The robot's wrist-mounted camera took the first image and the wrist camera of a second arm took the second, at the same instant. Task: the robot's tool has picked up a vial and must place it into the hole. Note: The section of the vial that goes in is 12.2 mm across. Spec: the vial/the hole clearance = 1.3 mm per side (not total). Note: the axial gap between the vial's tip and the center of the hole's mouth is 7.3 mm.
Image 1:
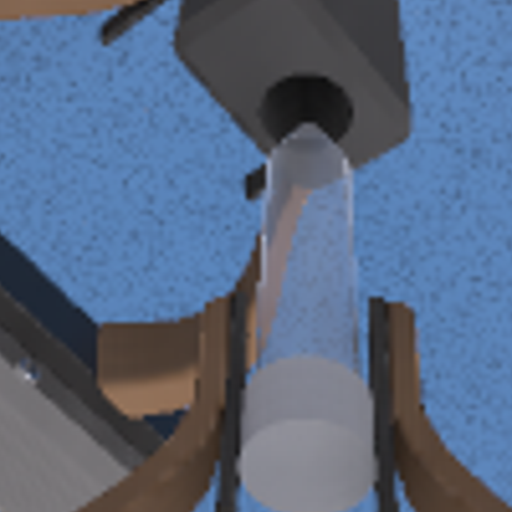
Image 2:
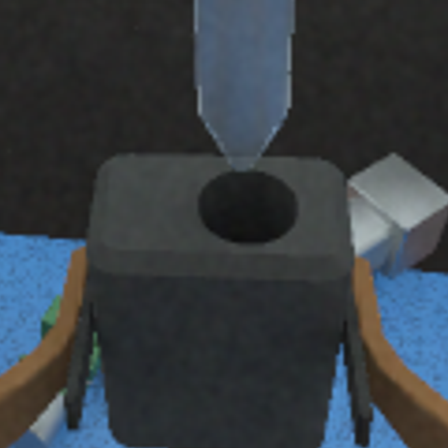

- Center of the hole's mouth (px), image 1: (306, 113)
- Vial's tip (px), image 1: (308, 131)
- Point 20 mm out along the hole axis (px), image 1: (305, 188)
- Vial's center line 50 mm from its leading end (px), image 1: (307, 355)
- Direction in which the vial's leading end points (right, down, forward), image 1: [0.09, -0.49, 0.87]
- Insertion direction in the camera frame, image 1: [0.09, -0.51, 0.85]
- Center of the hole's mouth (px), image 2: (247, 205)
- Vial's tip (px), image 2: (242, 164)
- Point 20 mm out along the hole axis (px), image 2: (252, 103)
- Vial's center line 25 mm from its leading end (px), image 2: (243, 19)
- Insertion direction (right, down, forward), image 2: [0.05, 0.76, 0.65]
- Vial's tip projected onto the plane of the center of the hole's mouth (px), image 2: (240, 199)
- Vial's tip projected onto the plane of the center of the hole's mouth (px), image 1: (308, 105)
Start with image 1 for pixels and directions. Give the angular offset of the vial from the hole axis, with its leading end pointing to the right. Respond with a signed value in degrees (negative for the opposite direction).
0
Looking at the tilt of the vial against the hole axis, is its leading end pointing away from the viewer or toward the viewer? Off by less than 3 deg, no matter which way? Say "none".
none
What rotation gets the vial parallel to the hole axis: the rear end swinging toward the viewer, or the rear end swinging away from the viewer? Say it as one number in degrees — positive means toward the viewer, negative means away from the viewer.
-2
